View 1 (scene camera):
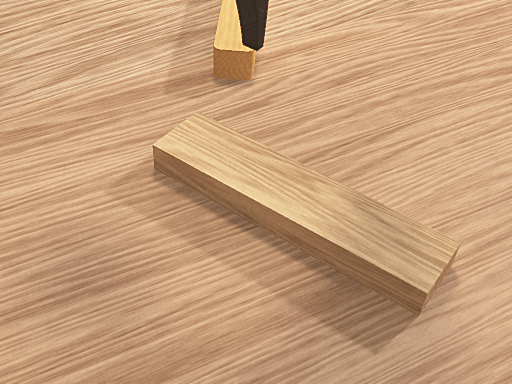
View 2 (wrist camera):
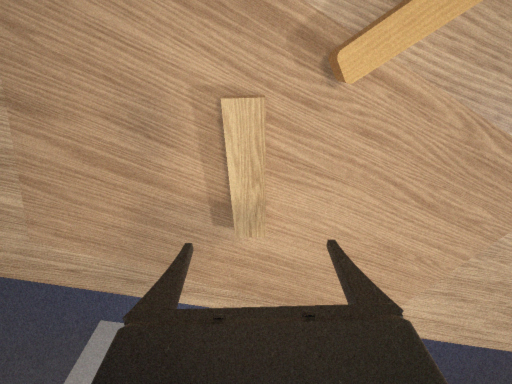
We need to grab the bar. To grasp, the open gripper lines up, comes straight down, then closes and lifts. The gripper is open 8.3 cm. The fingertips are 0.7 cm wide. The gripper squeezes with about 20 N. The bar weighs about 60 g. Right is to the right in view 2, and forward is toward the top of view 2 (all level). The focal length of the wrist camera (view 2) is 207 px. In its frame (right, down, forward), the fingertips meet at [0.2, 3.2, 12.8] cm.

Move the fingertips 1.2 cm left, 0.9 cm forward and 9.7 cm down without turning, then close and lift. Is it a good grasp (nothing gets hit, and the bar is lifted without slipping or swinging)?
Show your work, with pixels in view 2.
Open fingertips: [202, 165] and [286, 163]
Their height above the table: 1.4 cm
Way in: clear.
The fingers overlap it by 0.3 cm from their tips.
Width at the pads: 3.6 cm
Once gripped, the pads press on it head-on.
Weight: about 60 g
Center of mass: [247, 177], 1.8 cm horizontally from the middle of where it's gripped
The pads can hold that.
Answer: Yes

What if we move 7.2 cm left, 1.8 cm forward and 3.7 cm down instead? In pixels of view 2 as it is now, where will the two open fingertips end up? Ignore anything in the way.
[100, 191] and [216, 188]

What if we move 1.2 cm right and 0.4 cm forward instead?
[212, 240] and [348, 237]

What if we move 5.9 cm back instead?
[205, 299] and [313, 297]

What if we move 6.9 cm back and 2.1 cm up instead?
[201, 337] and [318, 334]

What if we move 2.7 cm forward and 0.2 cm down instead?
[185, 209] and [334, 205]

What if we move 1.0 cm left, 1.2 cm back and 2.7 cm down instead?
[191, 230] and [300, 228]

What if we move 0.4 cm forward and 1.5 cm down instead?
[197, 225] and [321, 222]

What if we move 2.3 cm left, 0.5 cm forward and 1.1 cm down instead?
[159, 228] and [287, 224]
